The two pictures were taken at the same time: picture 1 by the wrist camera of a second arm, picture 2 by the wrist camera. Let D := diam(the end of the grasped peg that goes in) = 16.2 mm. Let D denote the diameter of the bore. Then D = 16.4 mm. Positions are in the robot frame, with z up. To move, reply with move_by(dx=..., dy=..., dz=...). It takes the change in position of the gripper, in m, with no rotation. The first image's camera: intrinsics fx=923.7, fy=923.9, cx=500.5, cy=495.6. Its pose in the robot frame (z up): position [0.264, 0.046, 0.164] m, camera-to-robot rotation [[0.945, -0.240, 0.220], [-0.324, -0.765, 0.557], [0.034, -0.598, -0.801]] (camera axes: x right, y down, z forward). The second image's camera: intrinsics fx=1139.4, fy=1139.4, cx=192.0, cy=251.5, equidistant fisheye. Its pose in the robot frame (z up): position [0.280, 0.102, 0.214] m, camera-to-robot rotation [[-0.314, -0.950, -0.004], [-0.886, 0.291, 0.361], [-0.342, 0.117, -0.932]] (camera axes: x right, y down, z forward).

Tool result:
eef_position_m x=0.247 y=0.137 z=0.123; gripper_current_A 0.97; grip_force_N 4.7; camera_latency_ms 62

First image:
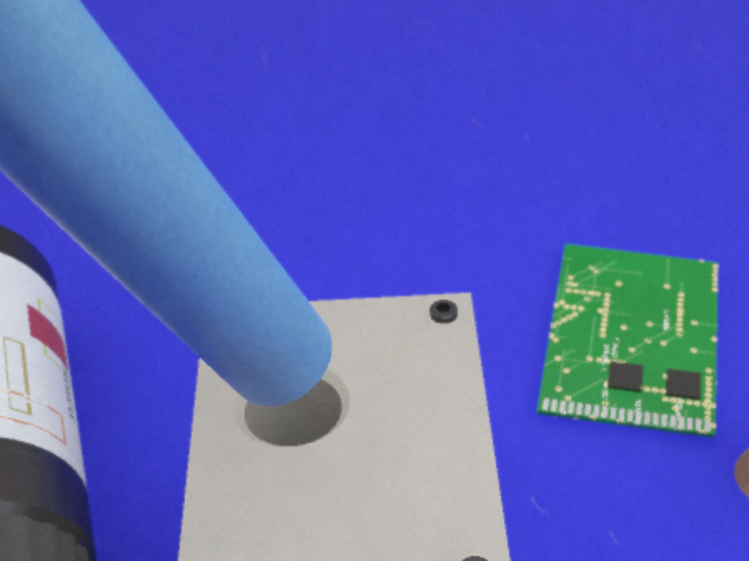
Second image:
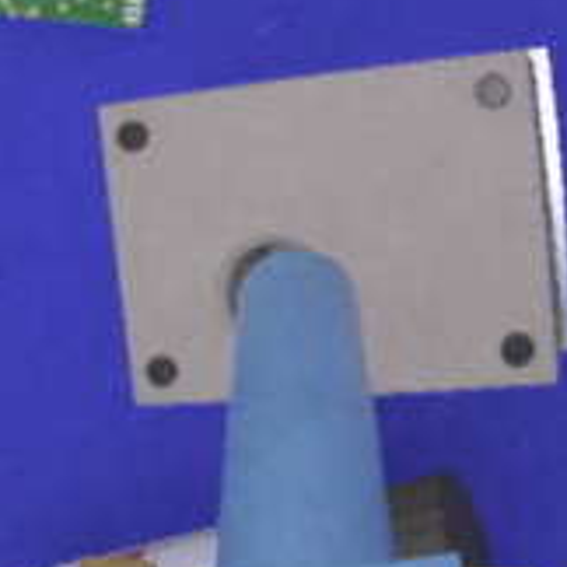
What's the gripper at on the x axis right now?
0.247
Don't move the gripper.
move_by(dx=0.000, dy=0.000, dz=0.000)
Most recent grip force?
4.7 N
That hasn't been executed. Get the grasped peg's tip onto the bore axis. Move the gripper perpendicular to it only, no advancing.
move_by(dx=0.000, dy=0.009, dz=0.000)
